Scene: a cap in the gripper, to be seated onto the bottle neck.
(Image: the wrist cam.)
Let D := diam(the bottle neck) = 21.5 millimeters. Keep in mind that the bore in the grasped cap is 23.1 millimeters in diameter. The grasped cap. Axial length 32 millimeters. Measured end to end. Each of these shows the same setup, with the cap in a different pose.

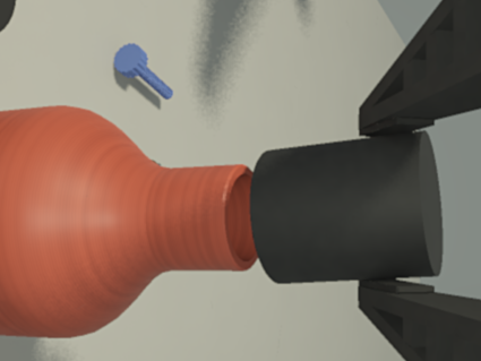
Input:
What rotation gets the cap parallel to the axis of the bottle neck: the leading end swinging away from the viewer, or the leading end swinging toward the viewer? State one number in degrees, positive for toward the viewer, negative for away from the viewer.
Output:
0.1
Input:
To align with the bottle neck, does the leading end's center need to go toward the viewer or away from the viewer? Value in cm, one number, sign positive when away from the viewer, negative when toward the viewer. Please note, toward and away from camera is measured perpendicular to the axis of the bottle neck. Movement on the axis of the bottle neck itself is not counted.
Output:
-0.47
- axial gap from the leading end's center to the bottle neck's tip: 0.45 cm

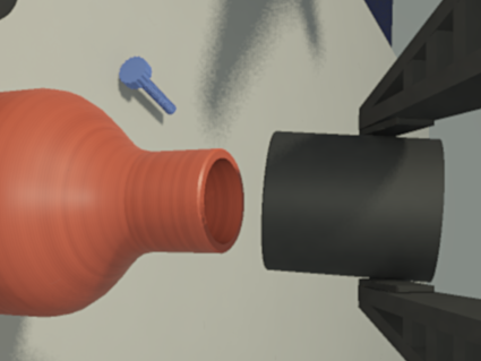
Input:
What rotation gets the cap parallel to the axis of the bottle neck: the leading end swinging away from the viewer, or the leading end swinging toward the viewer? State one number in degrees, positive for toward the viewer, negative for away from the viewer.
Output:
-14.8
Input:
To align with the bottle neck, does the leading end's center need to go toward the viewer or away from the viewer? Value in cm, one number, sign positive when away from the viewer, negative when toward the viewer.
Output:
0.00
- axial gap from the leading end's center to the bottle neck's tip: 1.04 cm

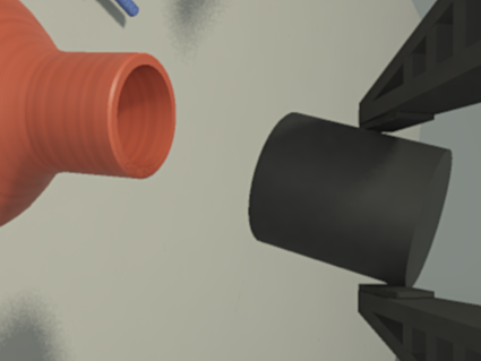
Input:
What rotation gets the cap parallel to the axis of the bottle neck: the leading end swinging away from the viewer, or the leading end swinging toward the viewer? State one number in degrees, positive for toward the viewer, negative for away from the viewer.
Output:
1.1
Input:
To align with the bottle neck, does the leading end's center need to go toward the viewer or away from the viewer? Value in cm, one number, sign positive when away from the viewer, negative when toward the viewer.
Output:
-2.94
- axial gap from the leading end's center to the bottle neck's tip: 1.39 cm
